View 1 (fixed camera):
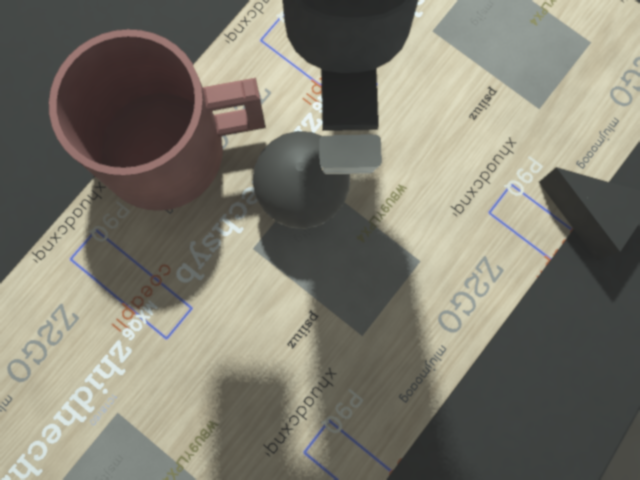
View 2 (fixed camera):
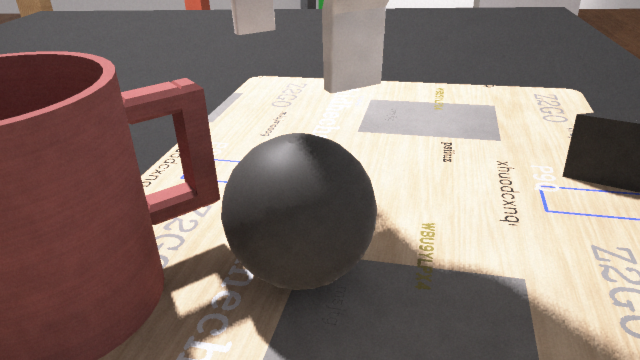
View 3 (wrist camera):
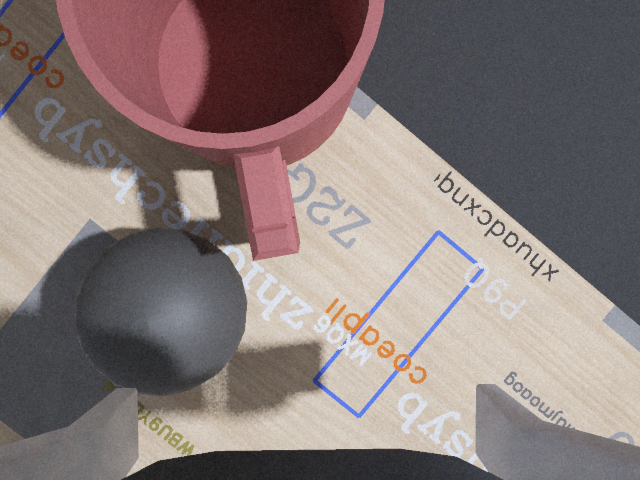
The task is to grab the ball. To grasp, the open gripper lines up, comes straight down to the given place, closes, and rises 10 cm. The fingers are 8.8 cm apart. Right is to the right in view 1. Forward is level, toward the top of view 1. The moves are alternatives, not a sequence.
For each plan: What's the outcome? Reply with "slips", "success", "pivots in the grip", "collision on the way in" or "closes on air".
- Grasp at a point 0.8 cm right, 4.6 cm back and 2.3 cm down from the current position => slips
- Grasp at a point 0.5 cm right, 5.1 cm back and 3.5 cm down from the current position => slips
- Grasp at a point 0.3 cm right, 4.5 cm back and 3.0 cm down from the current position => slips
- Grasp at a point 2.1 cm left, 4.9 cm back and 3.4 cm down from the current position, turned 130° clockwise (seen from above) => collision on the way in
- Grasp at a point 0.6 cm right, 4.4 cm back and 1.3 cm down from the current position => closes on air
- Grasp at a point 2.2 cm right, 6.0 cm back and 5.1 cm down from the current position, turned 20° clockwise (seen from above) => closes on air
